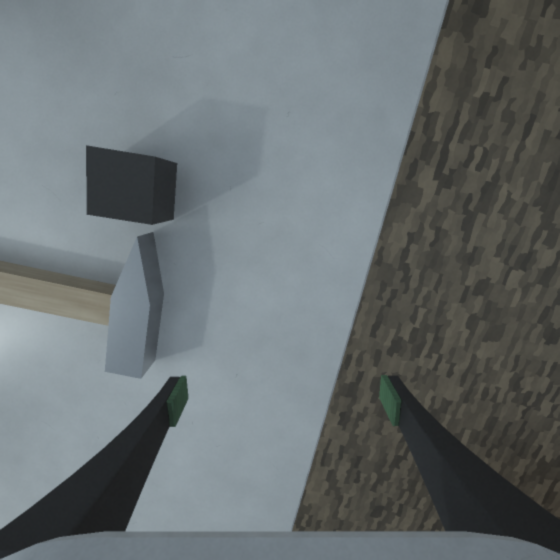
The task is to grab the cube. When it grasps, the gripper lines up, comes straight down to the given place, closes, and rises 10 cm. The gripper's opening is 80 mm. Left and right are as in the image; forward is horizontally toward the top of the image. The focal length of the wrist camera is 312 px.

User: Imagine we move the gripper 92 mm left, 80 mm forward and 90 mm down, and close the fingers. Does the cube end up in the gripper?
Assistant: Yes

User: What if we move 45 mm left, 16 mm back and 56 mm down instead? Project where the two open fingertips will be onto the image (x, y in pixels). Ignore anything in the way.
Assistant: (142, 354) and (274, 353)

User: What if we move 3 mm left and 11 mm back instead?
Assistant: (183, 408) and (371, 407)

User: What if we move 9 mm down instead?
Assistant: (194, 373) and (373, 373)

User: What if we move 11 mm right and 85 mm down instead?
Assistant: (239, 312) and (357, 311)

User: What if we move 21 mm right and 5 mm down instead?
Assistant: (238, 380) and (424, 379)

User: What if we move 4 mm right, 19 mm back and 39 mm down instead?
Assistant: (218, 374) and (362, 374)

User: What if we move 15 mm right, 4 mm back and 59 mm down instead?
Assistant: (241, 334) and (374, 334)

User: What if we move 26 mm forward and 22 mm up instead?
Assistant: (162, 356) and (407, 355)
